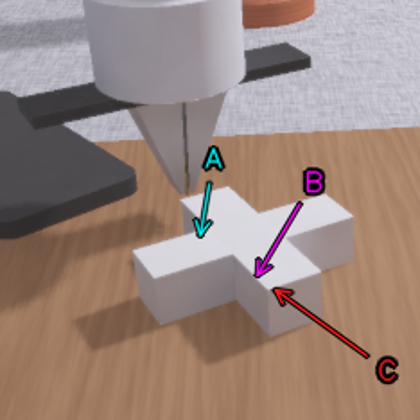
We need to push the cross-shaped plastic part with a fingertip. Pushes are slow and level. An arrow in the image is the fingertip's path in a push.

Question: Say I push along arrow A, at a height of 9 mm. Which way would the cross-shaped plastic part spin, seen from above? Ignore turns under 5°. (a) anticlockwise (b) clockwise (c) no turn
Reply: a
